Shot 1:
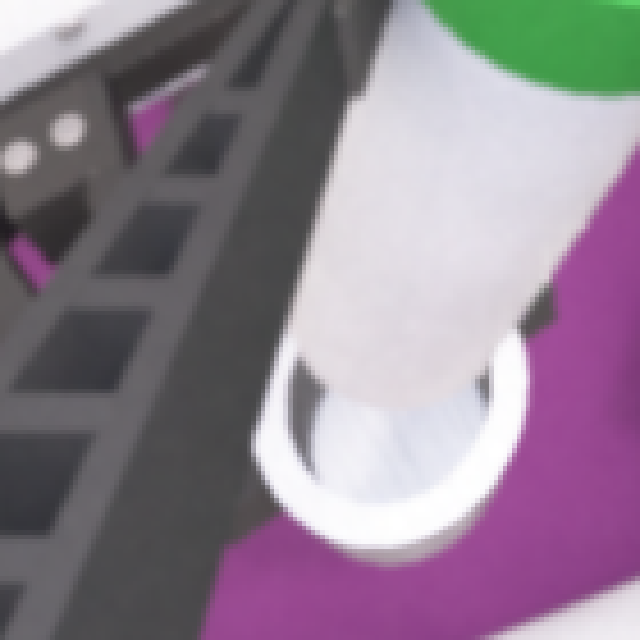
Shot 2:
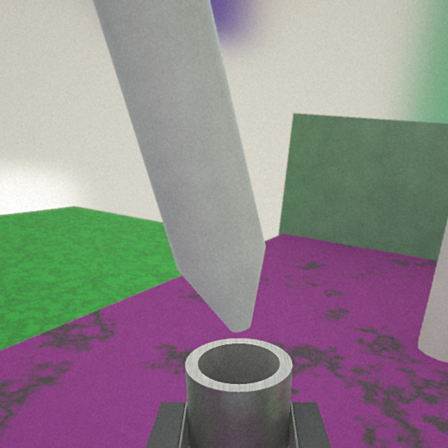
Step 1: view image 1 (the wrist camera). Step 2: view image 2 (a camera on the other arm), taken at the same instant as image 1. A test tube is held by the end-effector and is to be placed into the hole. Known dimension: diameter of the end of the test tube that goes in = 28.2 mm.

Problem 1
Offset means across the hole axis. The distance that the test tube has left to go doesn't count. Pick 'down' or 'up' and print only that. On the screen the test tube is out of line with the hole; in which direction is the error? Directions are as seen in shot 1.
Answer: up

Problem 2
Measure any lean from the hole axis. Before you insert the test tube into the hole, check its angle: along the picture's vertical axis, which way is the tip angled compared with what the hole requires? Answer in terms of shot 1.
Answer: Down

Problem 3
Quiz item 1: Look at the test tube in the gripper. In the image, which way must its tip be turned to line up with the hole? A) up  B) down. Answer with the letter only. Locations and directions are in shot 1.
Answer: A

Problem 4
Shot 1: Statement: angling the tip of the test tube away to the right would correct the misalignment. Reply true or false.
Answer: true

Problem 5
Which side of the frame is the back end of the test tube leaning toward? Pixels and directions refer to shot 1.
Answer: Right

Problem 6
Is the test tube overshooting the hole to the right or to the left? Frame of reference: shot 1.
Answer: left

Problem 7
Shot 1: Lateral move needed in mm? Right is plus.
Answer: 2.5 mm

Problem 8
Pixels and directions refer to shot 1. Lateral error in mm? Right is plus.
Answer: -2.5 mm
